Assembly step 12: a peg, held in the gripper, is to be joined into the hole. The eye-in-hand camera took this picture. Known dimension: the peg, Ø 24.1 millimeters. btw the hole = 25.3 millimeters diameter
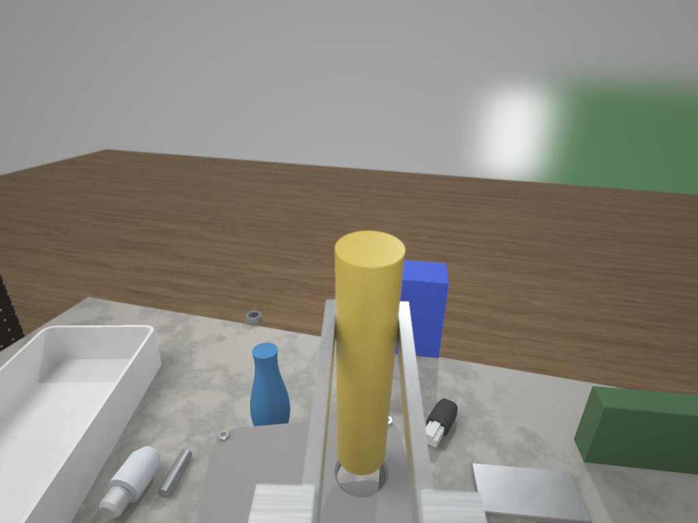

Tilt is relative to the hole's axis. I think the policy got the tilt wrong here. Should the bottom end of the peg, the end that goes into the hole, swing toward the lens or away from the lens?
toward
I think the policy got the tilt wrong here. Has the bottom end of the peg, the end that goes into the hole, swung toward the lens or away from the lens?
away
